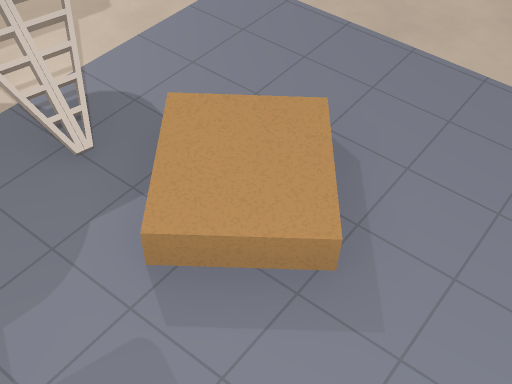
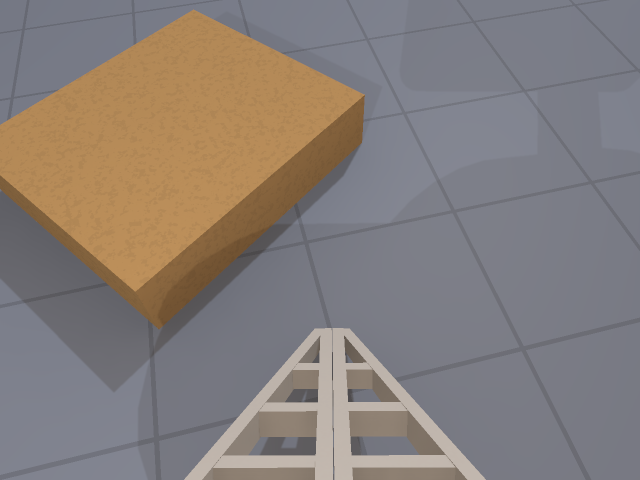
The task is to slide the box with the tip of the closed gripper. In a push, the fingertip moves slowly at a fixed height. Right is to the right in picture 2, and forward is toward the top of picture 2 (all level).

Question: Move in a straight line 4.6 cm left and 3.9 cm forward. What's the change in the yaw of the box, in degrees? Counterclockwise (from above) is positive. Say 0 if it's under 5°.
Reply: -10

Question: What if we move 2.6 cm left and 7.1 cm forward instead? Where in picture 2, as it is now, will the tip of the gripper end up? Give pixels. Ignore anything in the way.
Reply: (257, 155)

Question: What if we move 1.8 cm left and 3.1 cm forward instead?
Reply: (275, 245)

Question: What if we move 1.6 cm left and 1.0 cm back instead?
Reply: (273, 370)

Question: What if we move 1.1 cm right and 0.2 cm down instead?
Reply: (369, 337)

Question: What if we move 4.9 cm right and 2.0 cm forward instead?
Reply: (492, 273)
